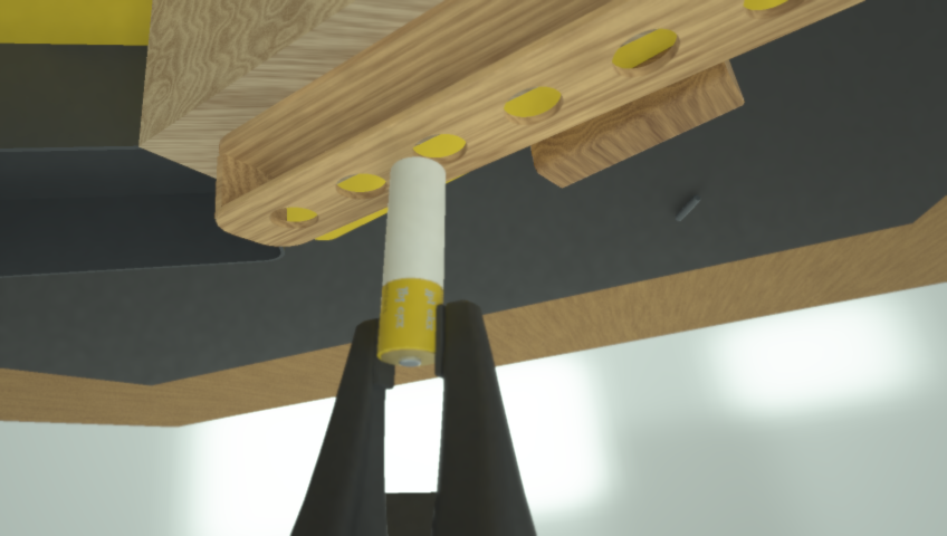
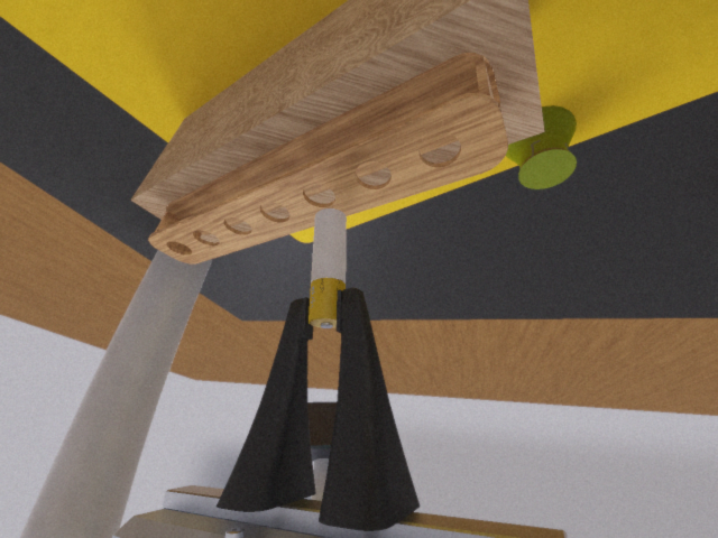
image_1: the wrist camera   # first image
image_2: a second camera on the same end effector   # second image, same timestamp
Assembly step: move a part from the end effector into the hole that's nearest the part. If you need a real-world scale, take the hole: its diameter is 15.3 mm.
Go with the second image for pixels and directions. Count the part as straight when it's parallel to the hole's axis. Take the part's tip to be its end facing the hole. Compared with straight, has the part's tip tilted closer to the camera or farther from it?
Closer to the camera.
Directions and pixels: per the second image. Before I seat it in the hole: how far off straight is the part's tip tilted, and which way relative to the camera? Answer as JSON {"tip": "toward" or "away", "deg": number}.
{"tip": "toward", "deg": 3}
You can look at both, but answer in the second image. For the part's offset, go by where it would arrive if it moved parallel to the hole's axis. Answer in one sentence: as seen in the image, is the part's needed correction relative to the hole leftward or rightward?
Its needed correction is leftward.
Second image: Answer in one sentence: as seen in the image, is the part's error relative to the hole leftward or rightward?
Its error is rightward.
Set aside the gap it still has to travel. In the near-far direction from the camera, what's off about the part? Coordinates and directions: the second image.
It's too far from the camera.
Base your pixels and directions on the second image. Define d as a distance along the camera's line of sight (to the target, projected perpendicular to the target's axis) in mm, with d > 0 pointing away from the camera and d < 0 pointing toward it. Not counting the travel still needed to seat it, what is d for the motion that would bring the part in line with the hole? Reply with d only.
-2.3
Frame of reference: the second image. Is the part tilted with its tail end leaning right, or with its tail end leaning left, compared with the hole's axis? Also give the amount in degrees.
8 deg right
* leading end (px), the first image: (418, 172)
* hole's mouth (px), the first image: (440, 150)
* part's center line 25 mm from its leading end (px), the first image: (414, 257)
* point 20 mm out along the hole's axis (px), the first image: (448, 215)
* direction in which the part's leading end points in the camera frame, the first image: [-0.01, -0.90, 0.43]
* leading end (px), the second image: (330, 217)
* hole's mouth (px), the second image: (319, 196)
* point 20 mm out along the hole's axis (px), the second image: (310, 230)
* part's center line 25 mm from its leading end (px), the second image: (329, 266)
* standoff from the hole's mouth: 8.5 mm
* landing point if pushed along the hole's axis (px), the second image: (333, 203)
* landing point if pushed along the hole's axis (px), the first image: (415, 144)
